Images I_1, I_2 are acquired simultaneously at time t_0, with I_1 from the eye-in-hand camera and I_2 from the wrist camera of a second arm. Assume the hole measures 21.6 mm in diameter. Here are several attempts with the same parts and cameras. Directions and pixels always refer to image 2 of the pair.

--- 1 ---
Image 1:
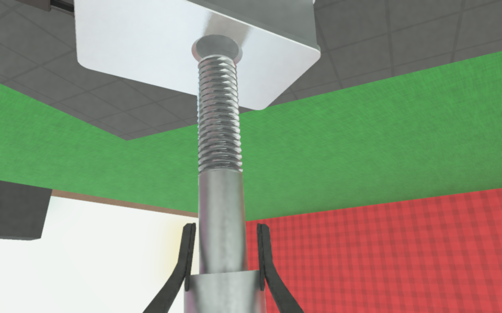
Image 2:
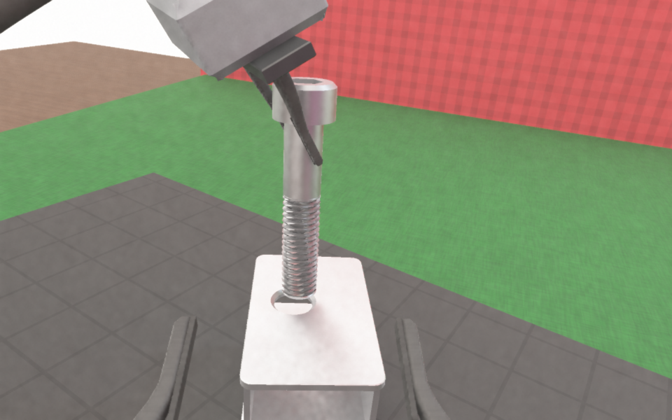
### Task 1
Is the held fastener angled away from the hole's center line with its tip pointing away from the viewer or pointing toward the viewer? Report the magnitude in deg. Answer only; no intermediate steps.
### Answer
toward, 3°
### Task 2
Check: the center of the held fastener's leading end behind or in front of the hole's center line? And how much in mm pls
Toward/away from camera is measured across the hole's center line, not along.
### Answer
behind, 1 mm
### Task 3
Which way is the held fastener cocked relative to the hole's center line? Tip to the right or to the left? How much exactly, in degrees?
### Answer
right, 2°
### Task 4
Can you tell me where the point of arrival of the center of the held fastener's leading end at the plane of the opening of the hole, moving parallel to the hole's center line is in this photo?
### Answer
(298, 299)
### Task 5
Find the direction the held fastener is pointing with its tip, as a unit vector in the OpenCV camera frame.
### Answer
[-0.05, 0.93, 0.37]

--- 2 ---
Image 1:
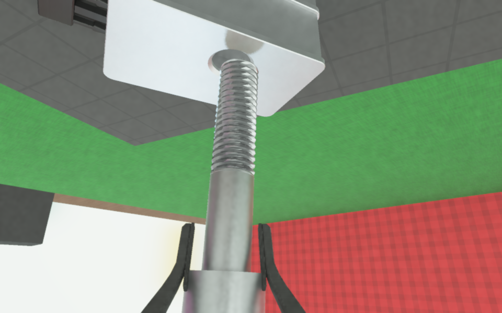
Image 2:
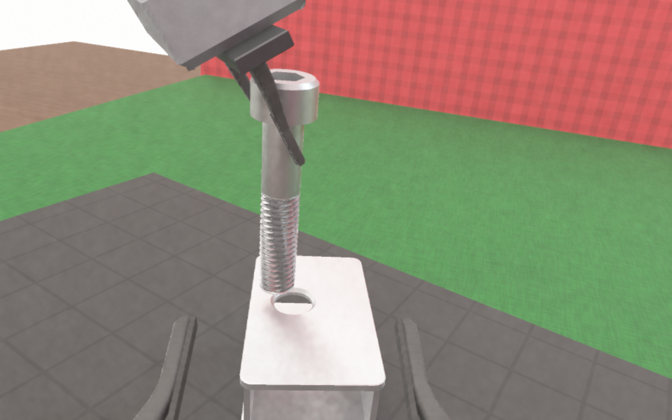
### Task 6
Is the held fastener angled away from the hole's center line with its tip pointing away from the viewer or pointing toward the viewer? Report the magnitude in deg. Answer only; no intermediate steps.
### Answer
away, 3°
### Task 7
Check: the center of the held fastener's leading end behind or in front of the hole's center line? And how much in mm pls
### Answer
behind, 1 mm
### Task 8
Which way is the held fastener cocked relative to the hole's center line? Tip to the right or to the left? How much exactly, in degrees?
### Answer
0°
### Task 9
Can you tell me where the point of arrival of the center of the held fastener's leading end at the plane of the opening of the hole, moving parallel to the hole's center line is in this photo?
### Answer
(276, 299)
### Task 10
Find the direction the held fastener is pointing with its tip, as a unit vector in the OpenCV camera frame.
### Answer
[-0.09, 0.88, 0.46]

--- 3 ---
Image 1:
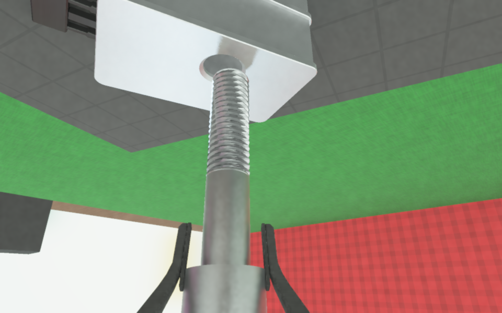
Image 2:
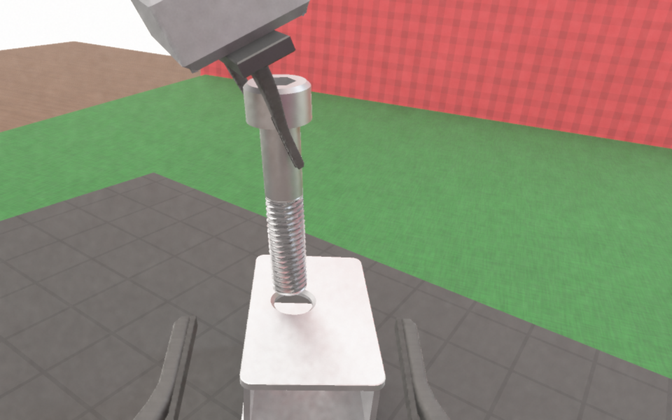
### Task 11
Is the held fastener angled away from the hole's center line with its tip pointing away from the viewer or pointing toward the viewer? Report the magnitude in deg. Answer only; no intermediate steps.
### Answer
away, 2°
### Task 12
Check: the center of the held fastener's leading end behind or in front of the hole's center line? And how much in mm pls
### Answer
behind, 4 mm
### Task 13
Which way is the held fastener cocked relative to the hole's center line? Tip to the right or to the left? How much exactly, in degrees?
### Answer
right, 5°
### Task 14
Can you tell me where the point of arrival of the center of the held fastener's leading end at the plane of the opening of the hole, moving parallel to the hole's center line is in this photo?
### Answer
(289, 296)
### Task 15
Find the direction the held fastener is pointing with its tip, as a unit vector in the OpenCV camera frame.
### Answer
[0.01, 0.89, 0.46]

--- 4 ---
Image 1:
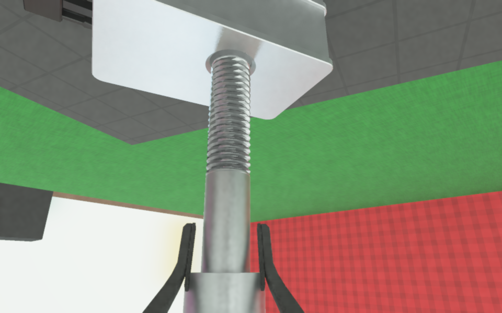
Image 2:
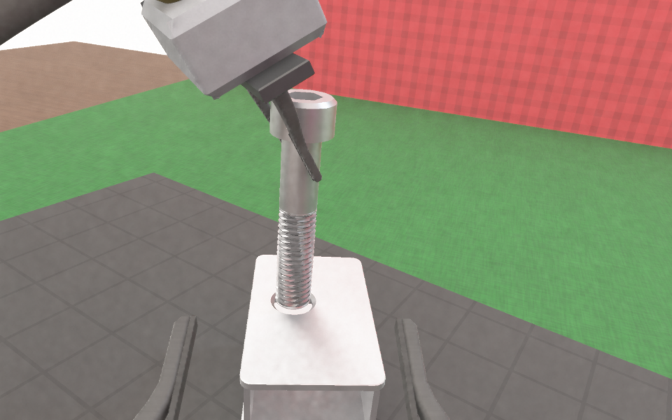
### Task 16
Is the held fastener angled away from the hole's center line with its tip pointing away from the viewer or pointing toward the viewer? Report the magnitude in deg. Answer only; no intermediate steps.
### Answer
0°
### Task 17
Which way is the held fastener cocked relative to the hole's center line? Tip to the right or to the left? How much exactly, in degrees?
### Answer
0°
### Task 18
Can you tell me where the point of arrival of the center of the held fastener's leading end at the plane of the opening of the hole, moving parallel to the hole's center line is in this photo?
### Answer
(292, 300)
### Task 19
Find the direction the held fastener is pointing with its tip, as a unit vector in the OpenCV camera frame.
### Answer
[-0.08, 0.90, 0.42]

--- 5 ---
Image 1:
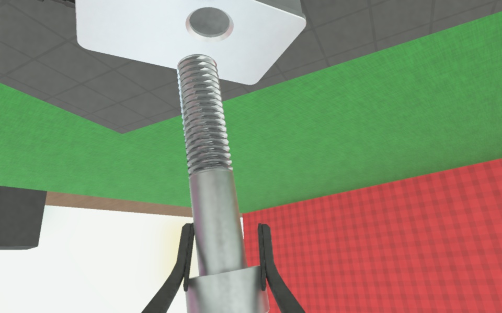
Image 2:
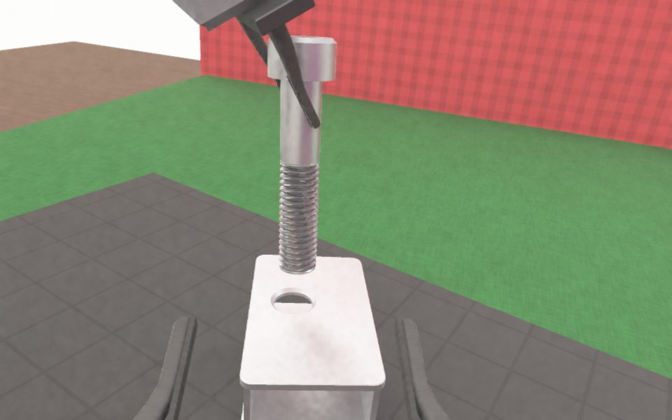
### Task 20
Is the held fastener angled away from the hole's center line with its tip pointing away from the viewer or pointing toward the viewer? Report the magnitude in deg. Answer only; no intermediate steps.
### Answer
toward, 5°
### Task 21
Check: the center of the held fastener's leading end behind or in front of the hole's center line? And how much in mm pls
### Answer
in front, 7 mm
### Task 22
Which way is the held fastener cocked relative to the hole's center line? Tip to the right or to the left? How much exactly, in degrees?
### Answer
right, 2°
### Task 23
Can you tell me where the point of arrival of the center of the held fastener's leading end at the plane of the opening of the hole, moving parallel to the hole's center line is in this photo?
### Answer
(295, 308)
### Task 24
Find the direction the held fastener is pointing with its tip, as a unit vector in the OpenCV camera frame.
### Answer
[-0.05, 0.94, 0.34]
